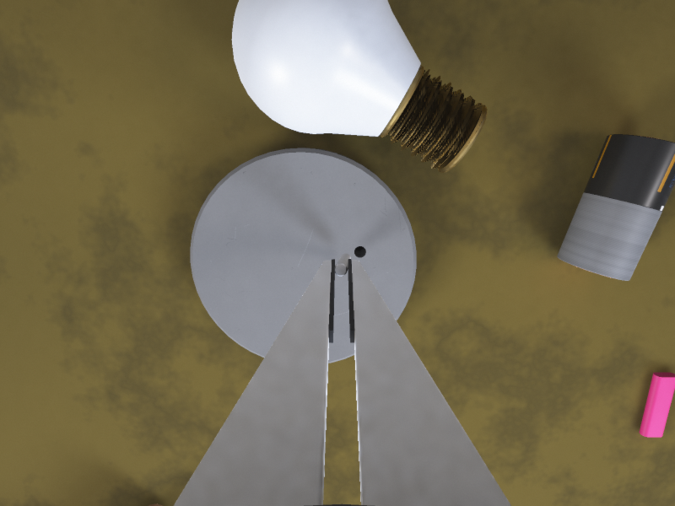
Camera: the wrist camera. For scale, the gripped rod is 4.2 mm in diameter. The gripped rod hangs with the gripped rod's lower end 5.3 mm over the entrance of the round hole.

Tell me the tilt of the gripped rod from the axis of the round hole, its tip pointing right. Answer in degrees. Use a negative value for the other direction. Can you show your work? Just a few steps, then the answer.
Tip at [345, 258]
20 mm back along its center line: [342, 266]
If it were straight, that would be at [346, 275]
The difference has a component of 3.1 px left
At about 2.99 px/mm, that's 3.1 / 2.99 = 1.0 mm
Its back end leans asin(1.0 / 20) = 3° that way, so its tip points right
Answer: 3

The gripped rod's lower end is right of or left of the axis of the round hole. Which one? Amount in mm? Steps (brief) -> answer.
Tip at [345, 258], round hole at [360, 251]
Gap along the axis ≈ 5.3 mm
Pushed straight in, it lands at [345, 255]
Its miss has a component of 14.8 px left
Scale that way ≈ 2.52 px/mm
Offset = 14.8 / 2.52 = 5.9 mm
Answer: Left, 5.9 mm

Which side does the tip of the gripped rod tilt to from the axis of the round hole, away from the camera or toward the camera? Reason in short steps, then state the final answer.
If it were straight, the gripped rod would be seen about 16° from end-on
It's seen about 8° from end-on
Its back end leans 16 - 8 = 8° toward the camera, so its tip points away from the camera
Answer: Away
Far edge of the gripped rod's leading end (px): [346, 264]
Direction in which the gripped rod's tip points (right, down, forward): [0.08, -0.11, 0.99]
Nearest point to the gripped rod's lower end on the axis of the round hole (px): [360, 255]
